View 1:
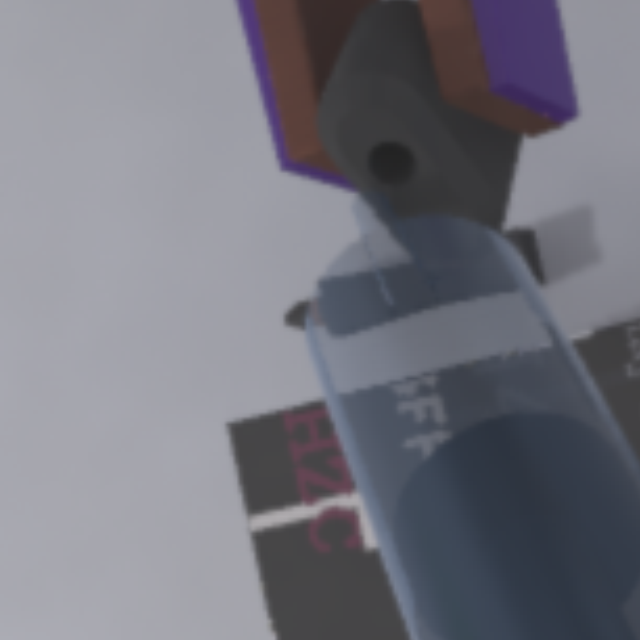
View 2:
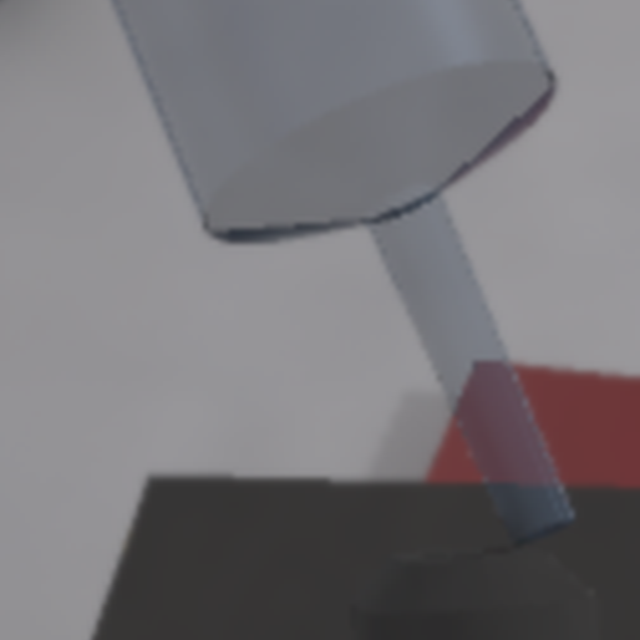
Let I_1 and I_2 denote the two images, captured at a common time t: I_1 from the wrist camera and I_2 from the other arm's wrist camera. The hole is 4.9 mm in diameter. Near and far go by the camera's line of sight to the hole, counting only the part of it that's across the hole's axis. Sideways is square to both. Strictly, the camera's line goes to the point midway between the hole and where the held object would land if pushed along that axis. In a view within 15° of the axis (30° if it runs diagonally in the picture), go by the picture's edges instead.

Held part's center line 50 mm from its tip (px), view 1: (498, 484)
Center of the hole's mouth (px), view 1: (392, 163)
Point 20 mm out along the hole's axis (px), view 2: (443, 180)
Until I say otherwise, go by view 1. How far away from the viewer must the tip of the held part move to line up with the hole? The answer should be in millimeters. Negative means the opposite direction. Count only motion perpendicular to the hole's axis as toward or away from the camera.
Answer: -5.0
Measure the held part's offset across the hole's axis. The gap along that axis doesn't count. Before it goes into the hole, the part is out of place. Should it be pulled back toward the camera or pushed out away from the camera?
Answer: Pulled back
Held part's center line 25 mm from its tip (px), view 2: (369, 129)
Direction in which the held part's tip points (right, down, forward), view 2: [0.39, 0.90, -0.21]
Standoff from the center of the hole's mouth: 0.8 mm
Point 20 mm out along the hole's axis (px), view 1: (358, 263)
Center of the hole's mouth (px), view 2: (468, 554)
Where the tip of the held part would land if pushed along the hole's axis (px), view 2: (545, 547)
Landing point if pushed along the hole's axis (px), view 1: (371, 202)
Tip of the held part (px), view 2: (544, 532)
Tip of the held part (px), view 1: (369, 205)
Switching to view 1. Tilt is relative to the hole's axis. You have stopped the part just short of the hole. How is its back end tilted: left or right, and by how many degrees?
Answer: Right, 20°
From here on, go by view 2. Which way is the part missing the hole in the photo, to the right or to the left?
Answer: It's missing it to the right.
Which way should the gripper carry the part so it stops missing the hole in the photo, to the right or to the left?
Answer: It should carry it to the left.
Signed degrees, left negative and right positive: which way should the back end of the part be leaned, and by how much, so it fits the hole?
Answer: +19°
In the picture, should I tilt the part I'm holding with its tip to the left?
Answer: Yes
